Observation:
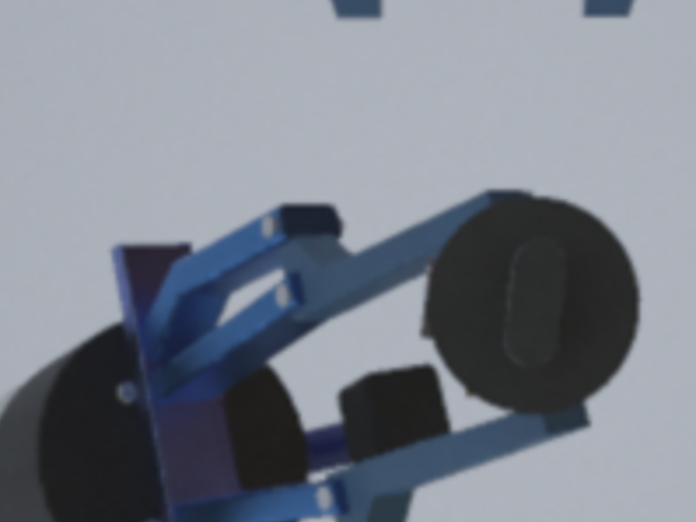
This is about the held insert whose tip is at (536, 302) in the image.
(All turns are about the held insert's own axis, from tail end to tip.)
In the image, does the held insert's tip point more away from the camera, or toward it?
toward
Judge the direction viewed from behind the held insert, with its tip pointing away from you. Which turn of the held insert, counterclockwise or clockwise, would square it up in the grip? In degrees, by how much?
19.9° clockwise
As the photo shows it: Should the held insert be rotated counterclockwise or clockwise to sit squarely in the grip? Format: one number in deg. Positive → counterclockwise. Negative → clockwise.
19.9
